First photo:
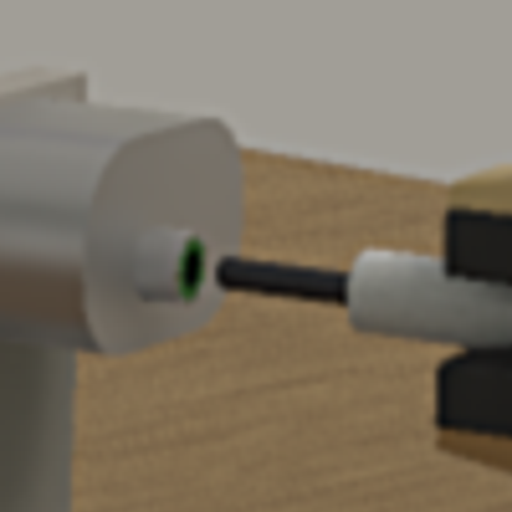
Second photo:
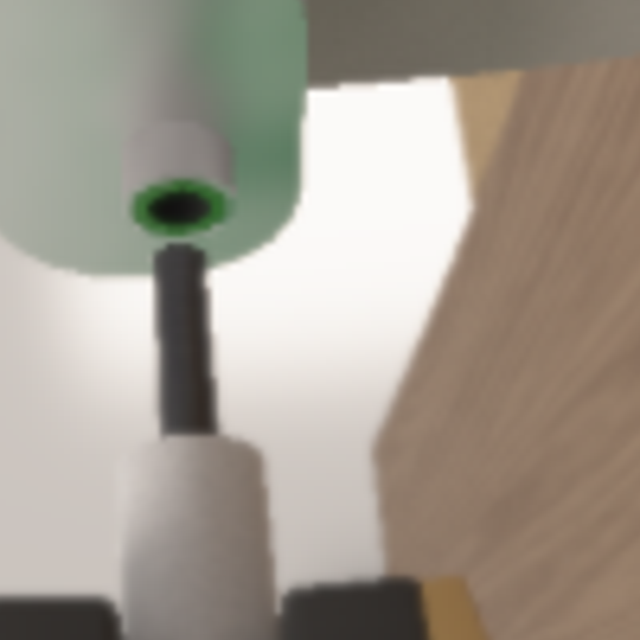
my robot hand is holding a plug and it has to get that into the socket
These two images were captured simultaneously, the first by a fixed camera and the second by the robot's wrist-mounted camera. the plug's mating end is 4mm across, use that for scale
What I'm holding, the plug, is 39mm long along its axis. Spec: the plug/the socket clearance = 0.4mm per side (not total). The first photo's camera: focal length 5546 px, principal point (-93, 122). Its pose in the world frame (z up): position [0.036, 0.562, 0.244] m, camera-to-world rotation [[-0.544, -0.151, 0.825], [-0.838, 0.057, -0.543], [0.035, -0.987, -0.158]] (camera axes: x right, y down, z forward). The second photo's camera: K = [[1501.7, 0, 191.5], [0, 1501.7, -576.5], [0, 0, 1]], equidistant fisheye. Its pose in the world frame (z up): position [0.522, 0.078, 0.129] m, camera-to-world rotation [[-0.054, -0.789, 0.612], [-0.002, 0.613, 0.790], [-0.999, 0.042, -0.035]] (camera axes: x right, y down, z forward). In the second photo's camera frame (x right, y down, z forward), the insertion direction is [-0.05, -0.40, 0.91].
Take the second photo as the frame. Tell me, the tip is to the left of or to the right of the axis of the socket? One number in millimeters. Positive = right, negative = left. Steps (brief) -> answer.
Tip at (179, 252), socket at (179, 208)
Gap along the axis ≈ 3.8 mm
Pushed straight in, it lands at (177, 212)
Its miss has a component of 2.5 px left
Scale that way ≈ 13.54 px/mm
Offset = 2.5 / 13.54 = 0.2 mm
So: -0.2
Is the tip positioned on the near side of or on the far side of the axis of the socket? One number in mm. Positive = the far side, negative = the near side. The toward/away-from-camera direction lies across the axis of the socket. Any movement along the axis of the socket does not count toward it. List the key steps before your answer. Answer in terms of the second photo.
The second photo: tip at (179, 252), socket at (179, 208)
The first photo: tip at (219, 272), socket at (191, 269)
Let g be the gap along the axis, d the offset away from the second photo's camera, and s the offset to the right in the second photo
s ≈ -0.2 mm
In the second photo it looks 3.4 mm out along the axis: 0.81 g + 0.59 d = 3.4
In the first photo it looks 3.2 mm out along the axis: 0.91 g - 0.41 d + 0.08 s = 3.2
Solving: g = 3.8 mm, d = 0.6 mm
So: 0.6
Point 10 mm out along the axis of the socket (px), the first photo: (271, 279)
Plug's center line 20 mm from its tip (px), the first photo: (380, 293)
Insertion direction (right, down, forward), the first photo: [-0.88, -0.11, 0.47]
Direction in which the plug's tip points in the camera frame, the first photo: [-0.88, -0.11, 0.47]
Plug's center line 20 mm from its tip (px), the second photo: (192, 491)
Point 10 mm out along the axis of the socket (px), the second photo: (185, 318)
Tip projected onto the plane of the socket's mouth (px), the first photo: (189, 268)
